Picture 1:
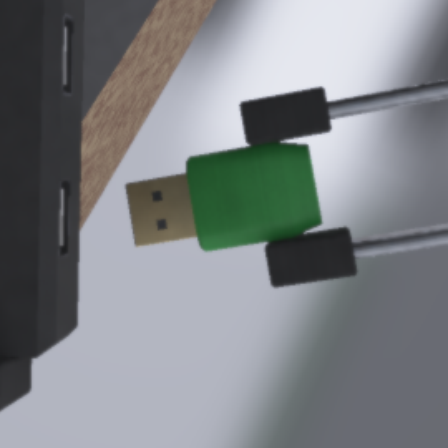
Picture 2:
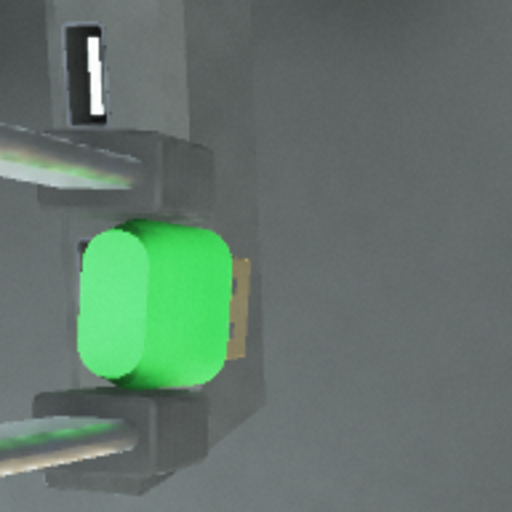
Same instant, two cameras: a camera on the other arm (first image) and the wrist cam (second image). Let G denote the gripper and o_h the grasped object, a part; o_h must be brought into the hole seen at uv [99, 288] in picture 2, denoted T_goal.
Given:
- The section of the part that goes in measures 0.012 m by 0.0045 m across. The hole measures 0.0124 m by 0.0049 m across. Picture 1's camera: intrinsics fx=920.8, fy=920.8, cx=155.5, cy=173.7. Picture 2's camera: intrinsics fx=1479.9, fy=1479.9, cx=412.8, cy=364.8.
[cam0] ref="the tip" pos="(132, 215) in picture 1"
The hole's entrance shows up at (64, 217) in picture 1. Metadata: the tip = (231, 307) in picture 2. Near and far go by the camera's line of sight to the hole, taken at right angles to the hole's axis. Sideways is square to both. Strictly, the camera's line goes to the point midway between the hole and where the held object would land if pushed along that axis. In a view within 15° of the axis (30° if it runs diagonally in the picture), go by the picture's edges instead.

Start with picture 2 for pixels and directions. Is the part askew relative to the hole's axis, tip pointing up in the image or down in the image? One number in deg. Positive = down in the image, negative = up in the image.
10.4
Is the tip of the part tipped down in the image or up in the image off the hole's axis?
Down
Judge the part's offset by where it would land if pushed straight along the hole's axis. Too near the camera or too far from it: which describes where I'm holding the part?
Too near the camera.
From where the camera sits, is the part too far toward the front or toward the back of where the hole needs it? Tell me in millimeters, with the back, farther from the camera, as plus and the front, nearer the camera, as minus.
-18.4 mm
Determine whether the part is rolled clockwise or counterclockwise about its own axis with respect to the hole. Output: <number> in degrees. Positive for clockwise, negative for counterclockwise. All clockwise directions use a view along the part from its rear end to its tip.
2.4
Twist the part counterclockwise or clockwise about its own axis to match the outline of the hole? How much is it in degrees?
2.4° counterclockwise
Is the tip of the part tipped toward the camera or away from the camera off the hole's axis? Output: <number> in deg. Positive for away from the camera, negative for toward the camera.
4.7
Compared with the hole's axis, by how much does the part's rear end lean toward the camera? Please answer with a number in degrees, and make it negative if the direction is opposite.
4.7
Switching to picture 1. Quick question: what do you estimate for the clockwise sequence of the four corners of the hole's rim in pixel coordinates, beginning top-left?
(61, 181), (69, 180), (67, 253), (59, 256)
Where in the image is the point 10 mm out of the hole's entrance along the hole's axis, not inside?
(123, 220)
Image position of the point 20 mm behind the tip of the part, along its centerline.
(237, 197)
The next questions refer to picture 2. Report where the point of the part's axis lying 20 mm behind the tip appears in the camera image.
(168, 305)
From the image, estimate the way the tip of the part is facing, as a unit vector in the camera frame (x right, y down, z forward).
[0.22, -0.03, 0.97]
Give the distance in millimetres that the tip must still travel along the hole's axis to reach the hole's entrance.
7.3 mm
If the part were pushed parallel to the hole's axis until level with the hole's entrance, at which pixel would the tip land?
(250, 296)
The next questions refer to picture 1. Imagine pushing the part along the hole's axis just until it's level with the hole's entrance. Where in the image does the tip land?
(94, 213)
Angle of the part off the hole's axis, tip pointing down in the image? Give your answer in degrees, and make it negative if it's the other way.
11.4
